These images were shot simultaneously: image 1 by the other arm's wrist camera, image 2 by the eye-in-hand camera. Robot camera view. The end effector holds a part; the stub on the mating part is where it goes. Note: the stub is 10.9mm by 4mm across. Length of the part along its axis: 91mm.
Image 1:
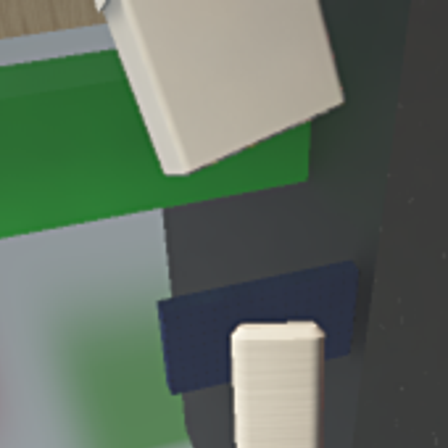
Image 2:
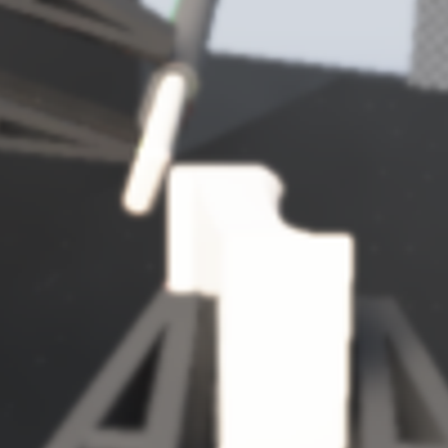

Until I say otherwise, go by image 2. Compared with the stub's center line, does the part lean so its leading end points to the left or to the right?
Left

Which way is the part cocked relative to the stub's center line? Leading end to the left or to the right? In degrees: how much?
Left, 2°

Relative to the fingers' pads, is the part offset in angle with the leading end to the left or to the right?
Left

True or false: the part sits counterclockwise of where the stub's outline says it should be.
True.

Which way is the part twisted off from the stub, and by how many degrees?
Counterclockwise, 18°

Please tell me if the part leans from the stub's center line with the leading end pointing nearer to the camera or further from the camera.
Further

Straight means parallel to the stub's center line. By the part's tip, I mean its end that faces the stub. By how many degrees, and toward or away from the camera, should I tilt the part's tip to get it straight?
18 degrees, toward the camera.
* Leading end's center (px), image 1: (251, 141)
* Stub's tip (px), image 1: (278, 326)
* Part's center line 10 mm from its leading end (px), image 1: (219, 40)
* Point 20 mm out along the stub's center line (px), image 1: (275, 122)
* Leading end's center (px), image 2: (217, 242)
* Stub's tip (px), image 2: (146, 183)
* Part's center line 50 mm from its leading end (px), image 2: (243, 300)
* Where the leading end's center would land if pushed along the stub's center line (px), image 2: (224, 192)
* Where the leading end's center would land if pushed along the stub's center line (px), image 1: (256, 302)
